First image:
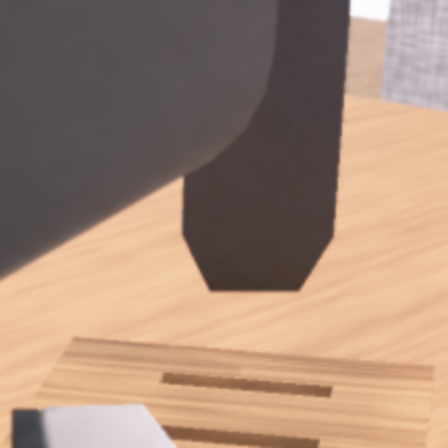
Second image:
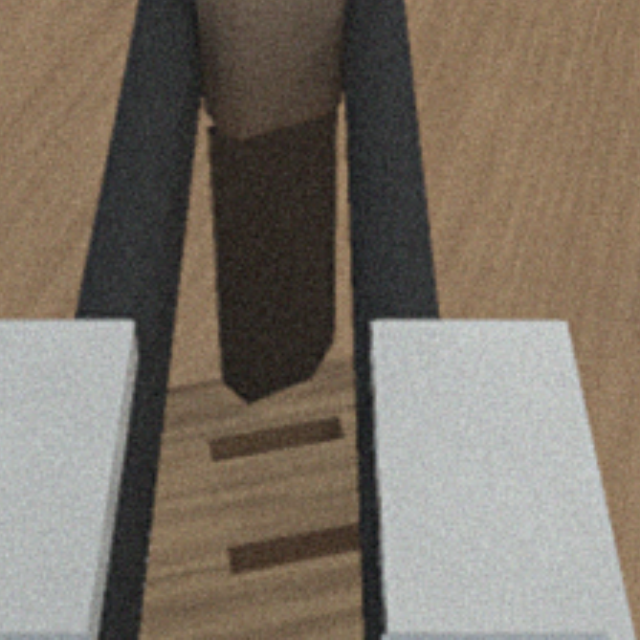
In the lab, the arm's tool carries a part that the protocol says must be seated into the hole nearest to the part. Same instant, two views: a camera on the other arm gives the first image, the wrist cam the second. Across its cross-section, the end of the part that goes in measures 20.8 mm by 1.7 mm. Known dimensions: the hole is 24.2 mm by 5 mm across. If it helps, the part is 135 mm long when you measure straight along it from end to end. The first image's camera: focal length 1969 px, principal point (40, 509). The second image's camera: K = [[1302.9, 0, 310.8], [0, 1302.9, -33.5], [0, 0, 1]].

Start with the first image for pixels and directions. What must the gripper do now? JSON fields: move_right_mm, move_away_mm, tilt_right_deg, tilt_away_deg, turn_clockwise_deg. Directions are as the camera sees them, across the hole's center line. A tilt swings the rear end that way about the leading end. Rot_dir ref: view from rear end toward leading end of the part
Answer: {"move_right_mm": -0.4, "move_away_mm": 1.0, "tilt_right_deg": 0, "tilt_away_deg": 0, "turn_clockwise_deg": 15}
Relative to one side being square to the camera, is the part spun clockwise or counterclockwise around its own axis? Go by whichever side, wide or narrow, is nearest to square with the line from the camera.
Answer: counterclockwise
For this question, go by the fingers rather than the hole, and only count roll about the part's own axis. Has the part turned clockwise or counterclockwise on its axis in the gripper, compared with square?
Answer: counterclockwise
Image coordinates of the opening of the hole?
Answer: (245, 384)
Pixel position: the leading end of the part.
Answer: (254, 291)
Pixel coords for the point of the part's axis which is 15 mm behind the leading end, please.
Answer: (260, 184)
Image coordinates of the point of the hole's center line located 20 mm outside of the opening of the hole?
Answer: (253, 246)
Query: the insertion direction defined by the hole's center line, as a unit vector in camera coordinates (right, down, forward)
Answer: [-0.02, 0.92, 0.38]
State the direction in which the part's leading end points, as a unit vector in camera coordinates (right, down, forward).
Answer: [-0.02, 0.92, 0.38]
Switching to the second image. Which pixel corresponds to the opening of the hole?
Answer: (276, 438)
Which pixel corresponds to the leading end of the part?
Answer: (279, 390)
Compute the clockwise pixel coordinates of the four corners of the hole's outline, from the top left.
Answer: (207, 439), (338, 415), (345, 438), (211, 462)
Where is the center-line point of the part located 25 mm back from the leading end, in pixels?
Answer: (277, 287)
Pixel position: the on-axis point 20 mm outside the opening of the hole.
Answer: (274, 362)
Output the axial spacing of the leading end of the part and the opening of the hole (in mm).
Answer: 14.0
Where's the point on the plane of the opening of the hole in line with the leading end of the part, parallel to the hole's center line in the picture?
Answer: (280, 442)
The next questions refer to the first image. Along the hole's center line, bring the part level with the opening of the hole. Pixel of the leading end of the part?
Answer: (248, 387)
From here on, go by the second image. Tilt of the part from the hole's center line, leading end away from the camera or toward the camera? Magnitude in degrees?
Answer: 0°
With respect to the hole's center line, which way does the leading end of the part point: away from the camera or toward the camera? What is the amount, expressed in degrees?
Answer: 0°
